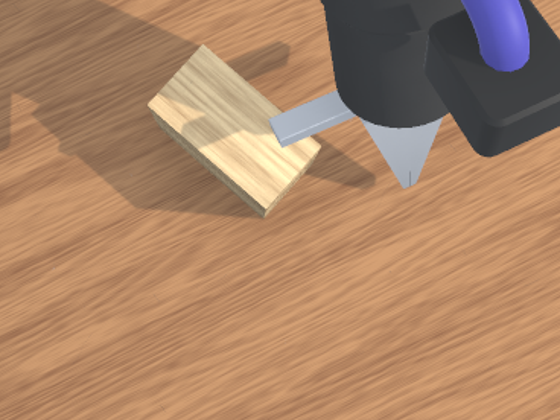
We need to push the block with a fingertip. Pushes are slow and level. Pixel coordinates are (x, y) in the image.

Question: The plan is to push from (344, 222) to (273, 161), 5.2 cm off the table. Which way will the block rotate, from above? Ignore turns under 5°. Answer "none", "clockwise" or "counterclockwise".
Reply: none
